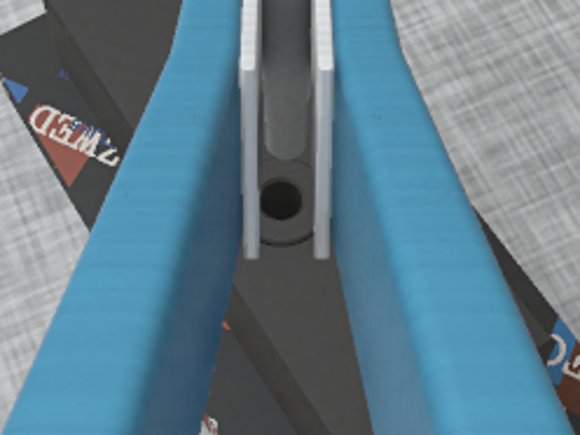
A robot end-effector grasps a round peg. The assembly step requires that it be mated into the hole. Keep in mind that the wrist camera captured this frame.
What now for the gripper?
Swing the round peg's rear end 3 deg away from the camera, pivoting on its tip. Move the round peg 0.7 mm left and 14.4 mm away from the camera. Then slide it straight in.
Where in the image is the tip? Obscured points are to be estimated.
[286, 143]
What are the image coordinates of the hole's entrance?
[280, 198]
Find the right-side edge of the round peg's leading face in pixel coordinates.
[300, 143]
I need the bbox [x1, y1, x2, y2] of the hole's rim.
[259, 179, 302, 218]
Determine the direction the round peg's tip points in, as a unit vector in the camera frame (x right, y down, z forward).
[0.00, 0.52, 0.86]
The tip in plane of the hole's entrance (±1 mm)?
No
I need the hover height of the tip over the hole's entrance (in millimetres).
45.1 mm
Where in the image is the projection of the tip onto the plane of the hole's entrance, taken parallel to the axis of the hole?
[285, 285]
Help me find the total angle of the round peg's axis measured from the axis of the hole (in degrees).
3 deg
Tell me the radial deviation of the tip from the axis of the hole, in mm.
14.4 mm
